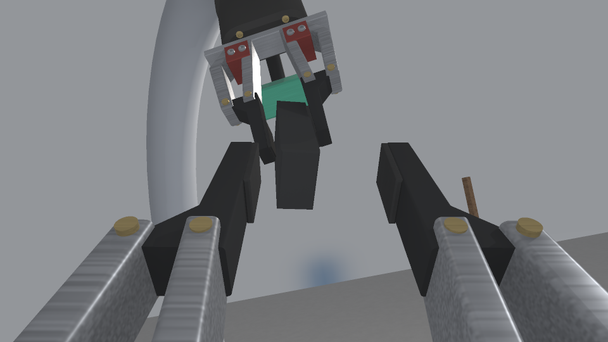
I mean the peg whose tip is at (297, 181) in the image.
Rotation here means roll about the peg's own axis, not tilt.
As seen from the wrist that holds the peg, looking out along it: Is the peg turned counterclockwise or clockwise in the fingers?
Counterclockwise
